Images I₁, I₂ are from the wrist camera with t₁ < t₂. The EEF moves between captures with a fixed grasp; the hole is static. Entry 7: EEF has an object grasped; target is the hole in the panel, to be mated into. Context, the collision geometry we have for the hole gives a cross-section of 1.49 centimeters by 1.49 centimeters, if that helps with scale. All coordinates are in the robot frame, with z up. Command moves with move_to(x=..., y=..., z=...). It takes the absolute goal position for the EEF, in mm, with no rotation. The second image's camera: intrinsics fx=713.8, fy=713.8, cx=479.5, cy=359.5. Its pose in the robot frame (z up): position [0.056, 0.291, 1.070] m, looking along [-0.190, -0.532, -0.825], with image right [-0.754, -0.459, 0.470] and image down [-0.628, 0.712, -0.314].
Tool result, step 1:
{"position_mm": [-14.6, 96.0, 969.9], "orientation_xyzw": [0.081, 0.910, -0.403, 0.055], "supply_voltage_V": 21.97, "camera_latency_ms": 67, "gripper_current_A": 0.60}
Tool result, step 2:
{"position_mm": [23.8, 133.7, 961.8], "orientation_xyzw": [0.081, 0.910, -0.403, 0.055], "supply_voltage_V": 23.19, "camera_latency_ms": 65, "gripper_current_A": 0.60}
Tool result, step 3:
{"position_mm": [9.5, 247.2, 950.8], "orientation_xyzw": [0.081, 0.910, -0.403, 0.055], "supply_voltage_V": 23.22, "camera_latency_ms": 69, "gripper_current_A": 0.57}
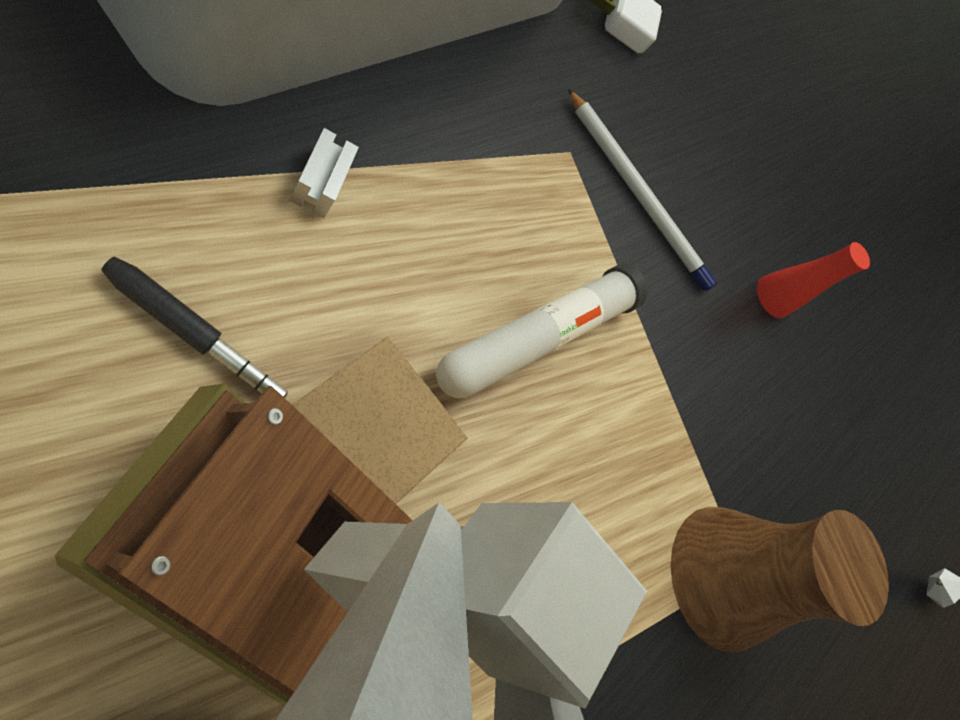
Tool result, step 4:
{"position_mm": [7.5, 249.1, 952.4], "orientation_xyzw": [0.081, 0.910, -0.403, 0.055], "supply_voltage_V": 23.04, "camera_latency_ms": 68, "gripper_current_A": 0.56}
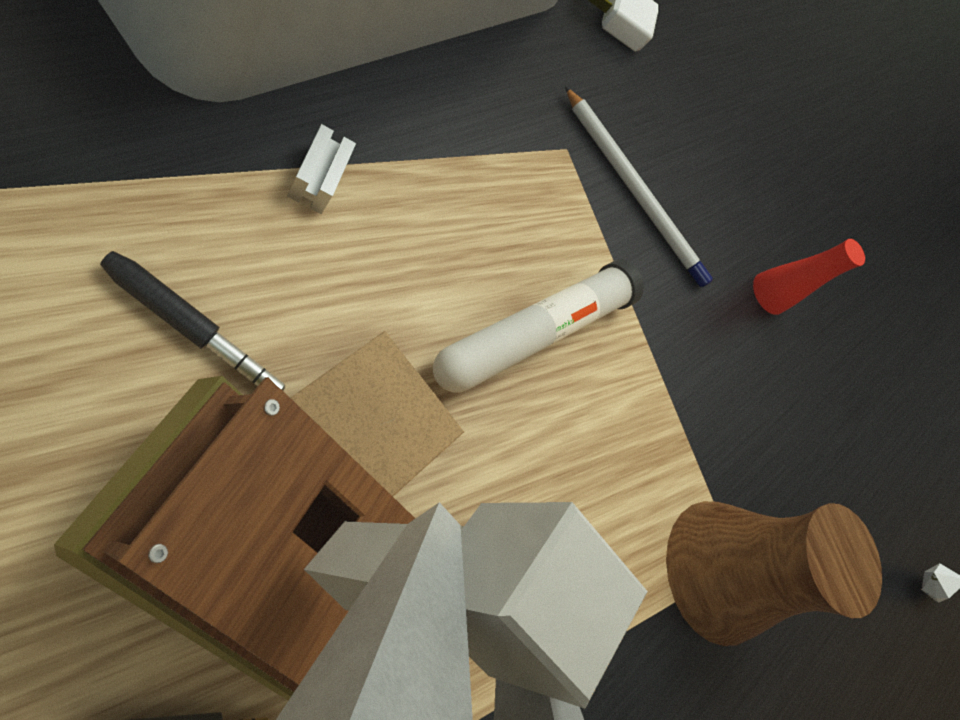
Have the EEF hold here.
move_to(x=7.5, y=249.1, z=952.4)
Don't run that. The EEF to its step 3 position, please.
move_to(x=9.5, y=247.2, z=950.8)
